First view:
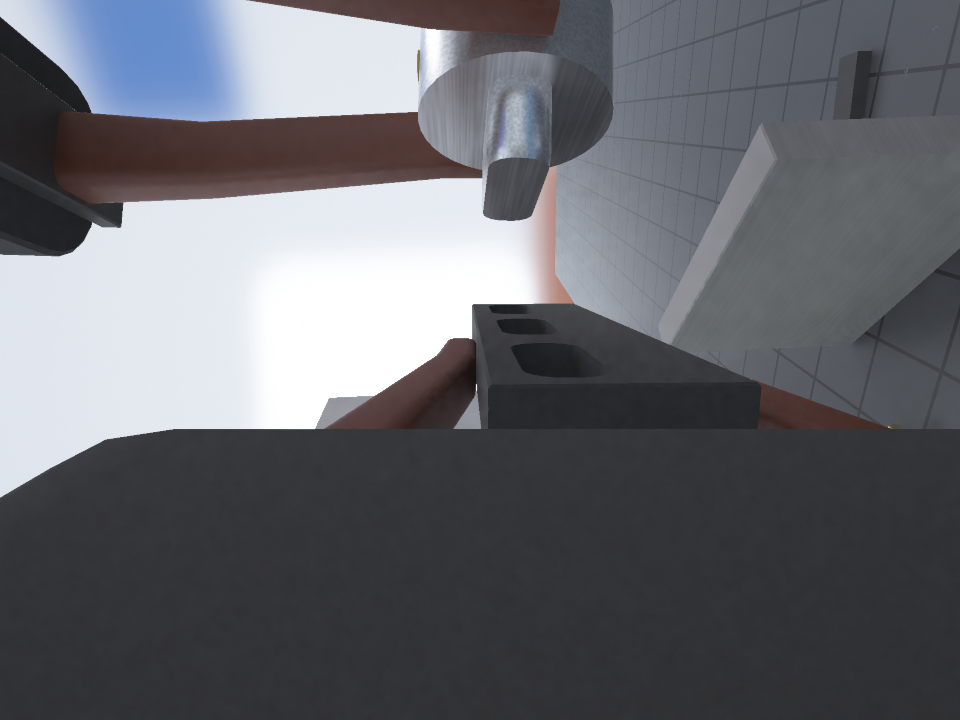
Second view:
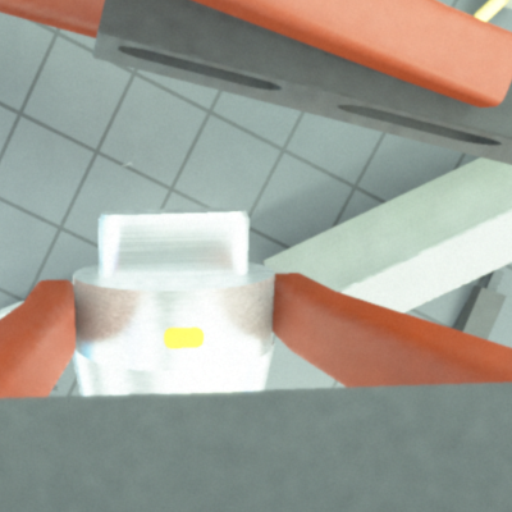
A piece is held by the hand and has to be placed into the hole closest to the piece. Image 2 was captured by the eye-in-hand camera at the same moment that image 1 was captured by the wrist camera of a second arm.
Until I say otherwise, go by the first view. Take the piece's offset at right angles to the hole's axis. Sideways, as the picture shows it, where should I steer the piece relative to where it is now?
Further right
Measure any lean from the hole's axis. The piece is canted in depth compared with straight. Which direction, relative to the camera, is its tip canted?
Toward the camera
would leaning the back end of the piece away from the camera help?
no
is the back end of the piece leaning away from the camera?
yes
